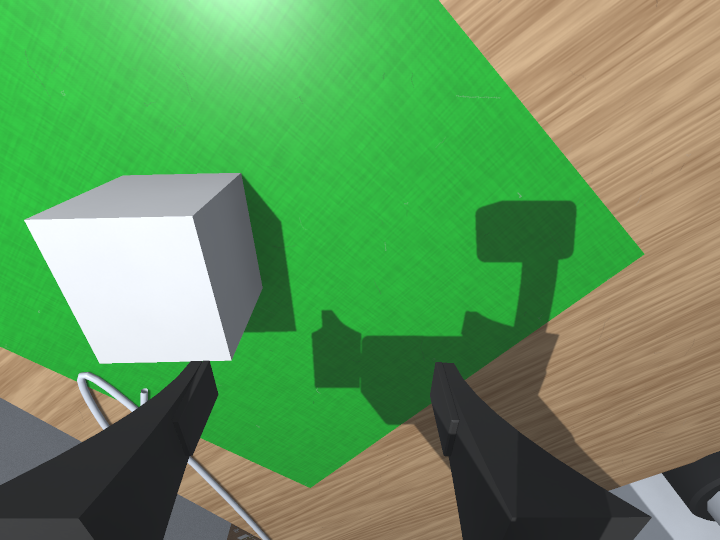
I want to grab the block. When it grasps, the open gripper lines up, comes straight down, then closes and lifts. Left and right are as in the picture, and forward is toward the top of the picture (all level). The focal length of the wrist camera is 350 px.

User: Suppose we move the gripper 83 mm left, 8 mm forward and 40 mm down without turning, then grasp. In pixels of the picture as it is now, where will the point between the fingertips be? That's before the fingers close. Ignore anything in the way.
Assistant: (140, 297)

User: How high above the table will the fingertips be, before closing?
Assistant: 62 mm

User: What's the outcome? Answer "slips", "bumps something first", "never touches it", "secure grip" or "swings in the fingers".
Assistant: secure grip

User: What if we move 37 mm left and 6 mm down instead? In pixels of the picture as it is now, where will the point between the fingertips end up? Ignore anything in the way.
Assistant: (223, 365)
